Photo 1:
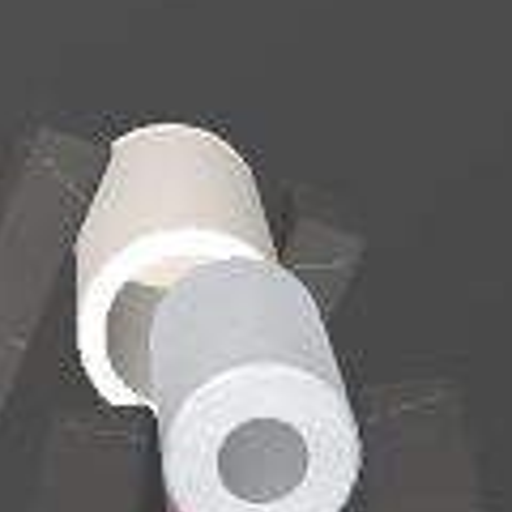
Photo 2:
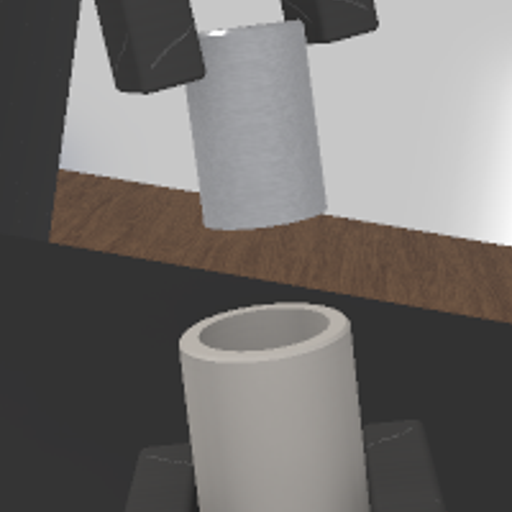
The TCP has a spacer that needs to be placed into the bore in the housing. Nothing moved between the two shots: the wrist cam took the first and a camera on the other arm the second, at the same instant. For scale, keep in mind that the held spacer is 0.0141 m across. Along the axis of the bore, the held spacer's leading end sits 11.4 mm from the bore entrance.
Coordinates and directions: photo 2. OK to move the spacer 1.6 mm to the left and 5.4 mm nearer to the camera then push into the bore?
Yes. It's already straight, so go ahead.
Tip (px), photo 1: x=236, y=338
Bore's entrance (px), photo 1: x=186, y=332
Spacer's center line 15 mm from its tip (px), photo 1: x=253, y=419
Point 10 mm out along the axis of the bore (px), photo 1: x=194, y=384
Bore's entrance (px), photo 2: x=264, y=328
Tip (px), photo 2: x=265, y=215
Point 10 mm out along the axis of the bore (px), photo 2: x=253, y=239
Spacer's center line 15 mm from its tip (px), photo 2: x=248, y=85
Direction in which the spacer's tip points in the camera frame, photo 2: [0.13, 0.99, 0.07]
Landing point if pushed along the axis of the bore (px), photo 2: x=276, y=312
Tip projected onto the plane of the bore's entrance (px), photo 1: x=223, y=282
